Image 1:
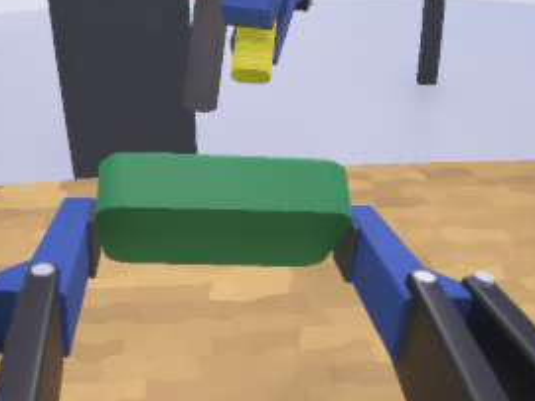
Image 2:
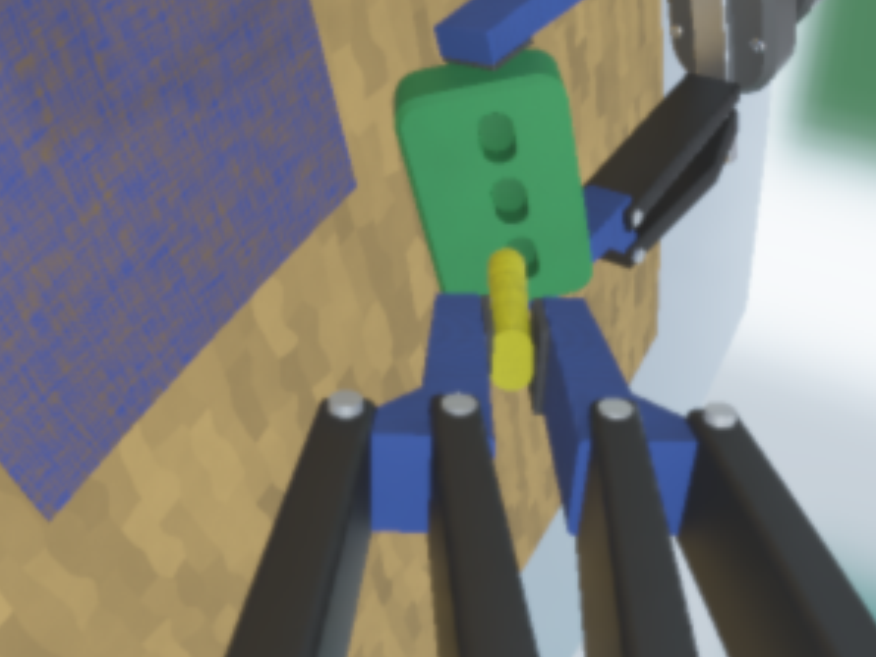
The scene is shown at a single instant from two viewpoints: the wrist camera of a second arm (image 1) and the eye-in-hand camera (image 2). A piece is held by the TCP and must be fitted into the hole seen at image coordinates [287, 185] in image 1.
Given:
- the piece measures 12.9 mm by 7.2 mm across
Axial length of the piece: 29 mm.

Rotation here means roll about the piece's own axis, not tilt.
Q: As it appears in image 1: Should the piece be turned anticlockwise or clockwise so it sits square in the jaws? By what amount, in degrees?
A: 5° anticlockwise
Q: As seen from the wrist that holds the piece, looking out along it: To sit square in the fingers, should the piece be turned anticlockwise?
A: No
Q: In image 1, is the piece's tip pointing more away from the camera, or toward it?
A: Toward
